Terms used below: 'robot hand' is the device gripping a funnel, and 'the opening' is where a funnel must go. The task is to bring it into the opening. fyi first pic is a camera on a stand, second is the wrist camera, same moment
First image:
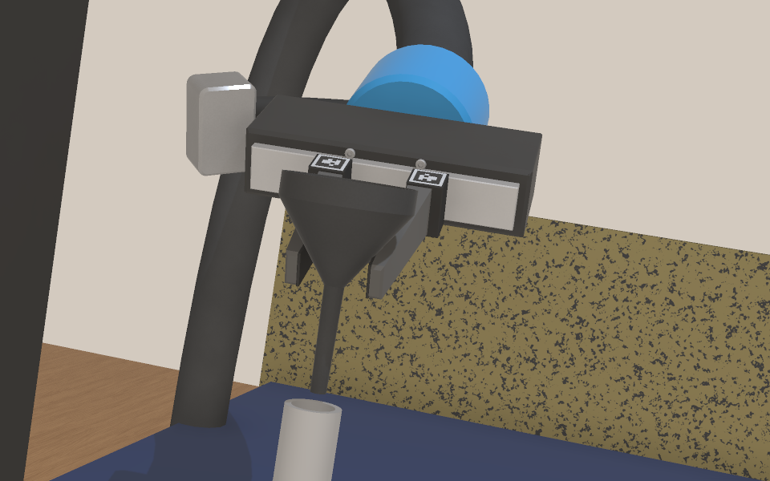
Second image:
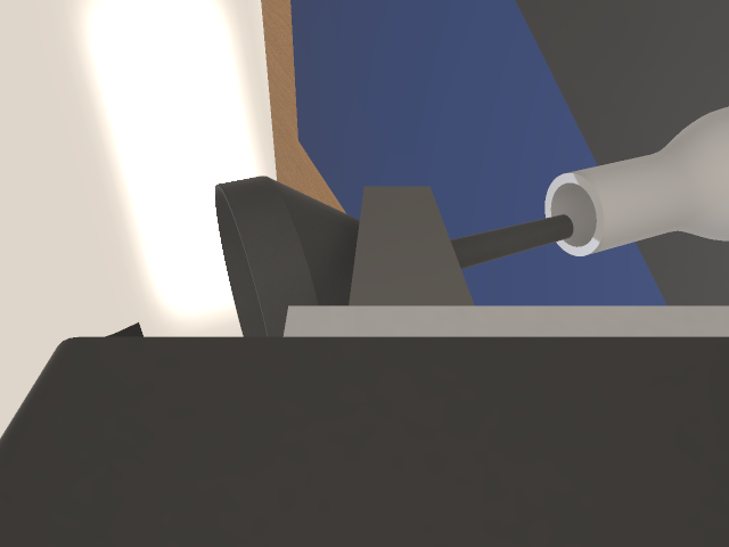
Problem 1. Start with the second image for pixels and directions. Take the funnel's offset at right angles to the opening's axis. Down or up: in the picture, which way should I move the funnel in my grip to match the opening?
up

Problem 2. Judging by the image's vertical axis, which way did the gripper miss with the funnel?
Down

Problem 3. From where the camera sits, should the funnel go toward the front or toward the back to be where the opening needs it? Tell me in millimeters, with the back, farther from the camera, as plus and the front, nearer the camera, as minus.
+2.2 mm

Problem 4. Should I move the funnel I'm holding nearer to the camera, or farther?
I should move it farther.
